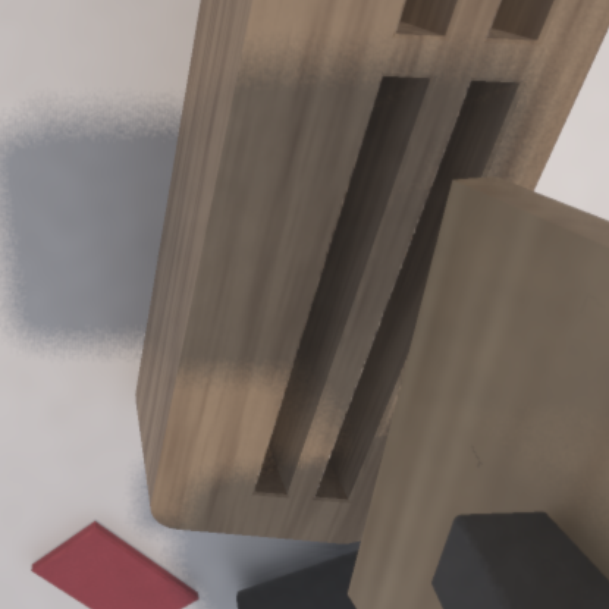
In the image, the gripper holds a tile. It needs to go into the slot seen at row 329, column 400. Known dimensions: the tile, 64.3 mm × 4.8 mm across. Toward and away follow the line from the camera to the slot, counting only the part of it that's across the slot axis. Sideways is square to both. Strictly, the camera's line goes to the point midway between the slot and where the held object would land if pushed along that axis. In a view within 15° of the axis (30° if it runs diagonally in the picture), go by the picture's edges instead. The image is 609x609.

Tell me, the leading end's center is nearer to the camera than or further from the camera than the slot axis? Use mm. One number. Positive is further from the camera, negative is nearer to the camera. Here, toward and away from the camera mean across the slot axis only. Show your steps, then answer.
Leading end at x=408, y=419, slot at x=400, y=329
Gap along the axis ≈ 8.8 mm
Pushed straight in, it lands at x=380, y=378
Its miss has a component of 34.7 px further from the camera
Scale that way ≈ 5.8 px/mm
Offset = 34.7 / 5.8 = 6.0 mm
So: 6.0

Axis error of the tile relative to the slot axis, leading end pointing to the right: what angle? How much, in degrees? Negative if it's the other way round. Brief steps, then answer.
Leading end at x=408, y=419
10 mm back along its center line: x=460, y=472
If it were straight, that would be at x=446, y=476
The difference has a component of 14.5 px to the right
At about 9.45 px/mm, that's 14.5 / 9.45 = 1.5 mm
Its back end leans asin(1.5 / 10) = 9° that way, so its leading end points to the left
So: -9

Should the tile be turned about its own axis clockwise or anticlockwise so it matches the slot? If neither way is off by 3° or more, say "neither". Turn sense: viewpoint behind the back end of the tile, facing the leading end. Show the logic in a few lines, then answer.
Across its leading end, its midline runs from x=390, y=421 to x=426, y=417
Matched to the slot, that would run from x=390, y=419 to x=425, y=419
So it's rolled about 5° anticlockwise
So: Clockwise
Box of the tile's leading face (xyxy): [346, 175, 494, 593]
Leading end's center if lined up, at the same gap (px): x=430, y=368
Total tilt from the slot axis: 9°
